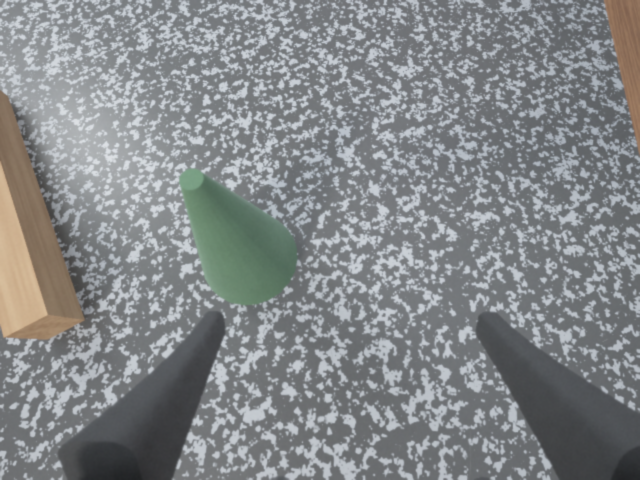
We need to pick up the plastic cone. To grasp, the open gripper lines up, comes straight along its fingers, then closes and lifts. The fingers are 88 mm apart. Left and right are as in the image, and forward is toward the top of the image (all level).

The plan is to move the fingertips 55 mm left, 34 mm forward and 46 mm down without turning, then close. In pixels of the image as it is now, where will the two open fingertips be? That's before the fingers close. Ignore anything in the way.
(150, 263) and (320, 263)

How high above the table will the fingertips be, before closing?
57 mm

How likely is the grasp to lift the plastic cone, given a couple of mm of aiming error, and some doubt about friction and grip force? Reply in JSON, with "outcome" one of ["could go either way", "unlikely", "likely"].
{"outcome": "unlikely"}

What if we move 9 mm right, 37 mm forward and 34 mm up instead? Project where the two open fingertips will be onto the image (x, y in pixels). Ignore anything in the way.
(236, 181) and (540, 181)

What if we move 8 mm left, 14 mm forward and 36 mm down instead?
(232, 300) and (420, 300)

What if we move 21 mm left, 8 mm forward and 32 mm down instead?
(200, 311) and (395, 311)

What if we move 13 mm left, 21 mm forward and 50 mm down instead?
(230, 288) and (401, 289)
